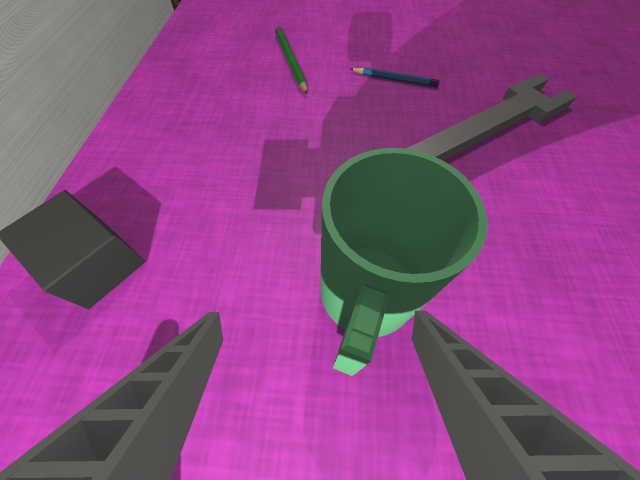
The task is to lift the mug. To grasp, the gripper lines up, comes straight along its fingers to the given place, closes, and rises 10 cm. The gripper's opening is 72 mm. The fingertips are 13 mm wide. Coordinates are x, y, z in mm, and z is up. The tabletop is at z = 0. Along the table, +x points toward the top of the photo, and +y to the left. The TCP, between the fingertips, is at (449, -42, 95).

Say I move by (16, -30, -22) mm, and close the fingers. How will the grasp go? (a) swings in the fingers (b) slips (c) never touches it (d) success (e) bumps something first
d
